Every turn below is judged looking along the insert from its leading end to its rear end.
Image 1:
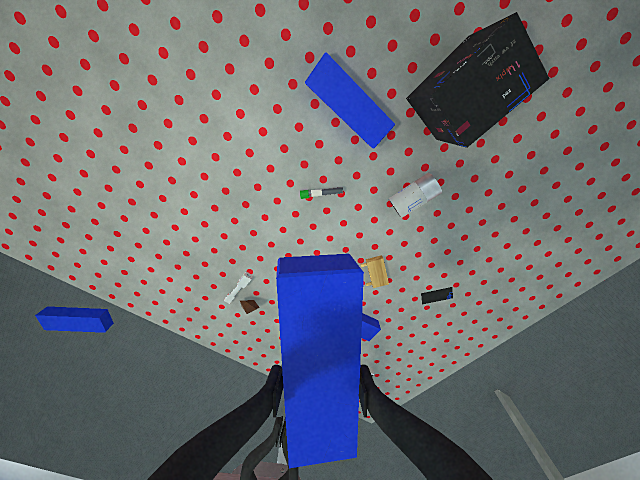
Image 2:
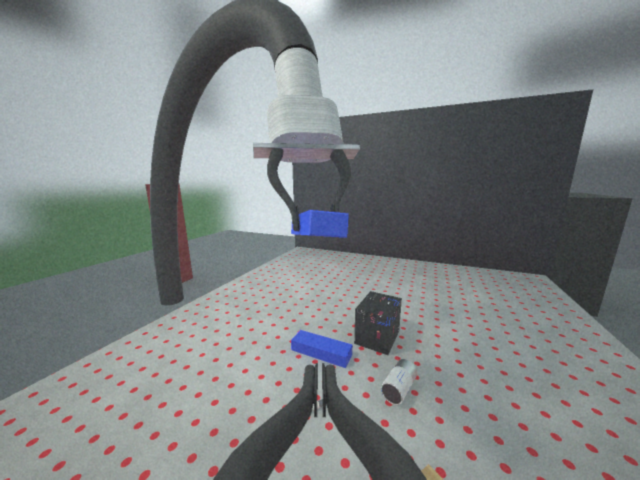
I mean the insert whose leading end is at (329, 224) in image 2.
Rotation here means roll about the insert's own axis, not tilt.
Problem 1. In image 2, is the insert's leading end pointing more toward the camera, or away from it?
toward
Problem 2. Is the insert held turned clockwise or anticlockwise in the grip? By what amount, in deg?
clockwise, 8°
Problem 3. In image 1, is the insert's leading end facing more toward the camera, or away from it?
away
